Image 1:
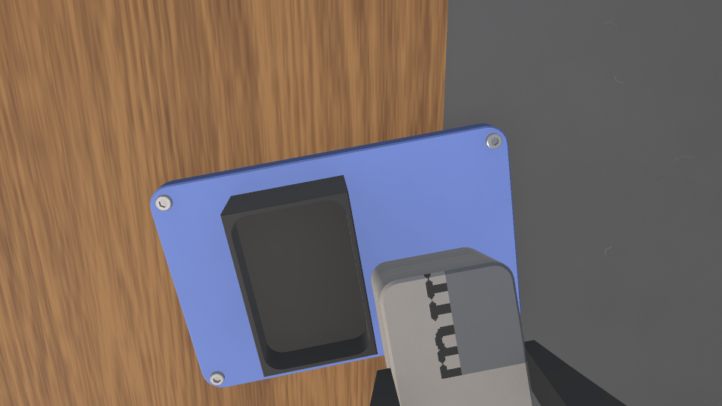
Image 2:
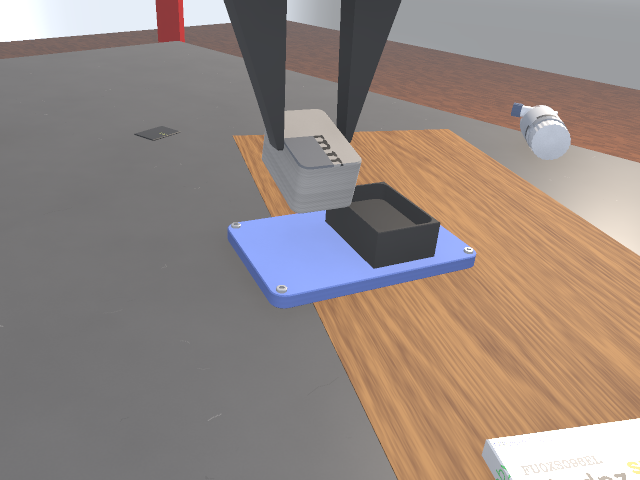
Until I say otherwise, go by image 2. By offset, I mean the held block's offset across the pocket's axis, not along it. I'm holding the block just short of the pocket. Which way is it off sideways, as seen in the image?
Left.
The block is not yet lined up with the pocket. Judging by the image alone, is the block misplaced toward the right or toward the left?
Toward the left
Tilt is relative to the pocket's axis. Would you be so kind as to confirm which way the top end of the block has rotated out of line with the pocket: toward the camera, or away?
Toward
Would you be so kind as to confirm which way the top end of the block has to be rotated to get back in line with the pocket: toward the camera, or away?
Away
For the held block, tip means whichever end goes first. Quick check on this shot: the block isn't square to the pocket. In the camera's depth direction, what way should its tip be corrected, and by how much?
Toward the camera, 12°
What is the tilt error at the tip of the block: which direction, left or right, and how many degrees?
Left, 7°
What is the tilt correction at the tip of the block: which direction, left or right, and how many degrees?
Right, 7°
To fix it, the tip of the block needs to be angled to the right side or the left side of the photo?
It needs to be angled to the right side.
